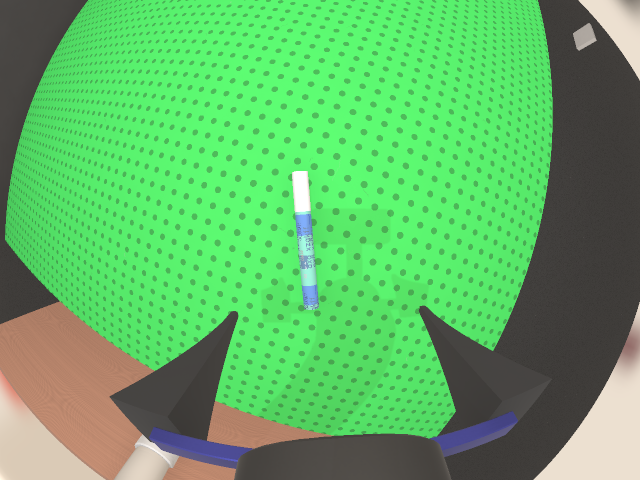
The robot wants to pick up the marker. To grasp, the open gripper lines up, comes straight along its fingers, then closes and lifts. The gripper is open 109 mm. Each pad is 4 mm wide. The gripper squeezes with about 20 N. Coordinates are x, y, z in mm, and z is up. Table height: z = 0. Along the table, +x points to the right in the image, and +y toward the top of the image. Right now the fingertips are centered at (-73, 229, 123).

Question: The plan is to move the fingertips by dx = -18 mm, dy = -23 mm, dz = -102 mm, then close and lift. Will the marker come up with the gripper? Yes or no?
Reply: No

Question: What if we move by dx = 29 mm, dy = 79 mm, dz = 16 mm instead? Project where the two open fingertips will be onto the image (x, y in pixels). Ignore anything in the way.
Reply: (277, 171) and (479, 175)

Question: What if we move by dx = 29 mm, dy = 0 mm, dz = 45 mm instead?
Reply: (273, 355) and (501, 331)

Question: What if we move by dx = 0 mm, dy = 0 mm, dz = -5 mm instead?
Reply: (240, 310) and (416, 305)

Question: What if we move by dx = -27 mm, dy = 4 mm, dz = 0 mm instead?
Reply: (197, 305) and (377, 305)

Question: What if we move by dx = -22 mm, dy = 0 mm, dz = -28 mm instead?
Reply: (221, 297) and (374, 296)

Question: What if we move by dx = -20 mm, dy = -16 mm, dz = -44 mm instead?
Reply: (232, 311) and (371, 309)

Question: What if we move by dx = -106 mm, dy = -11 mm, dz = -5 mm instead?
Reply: (119, 309) and (245, 322)

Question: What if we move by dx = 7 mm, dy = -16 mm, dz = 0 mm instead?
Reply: (251, 337) and (426, 330)
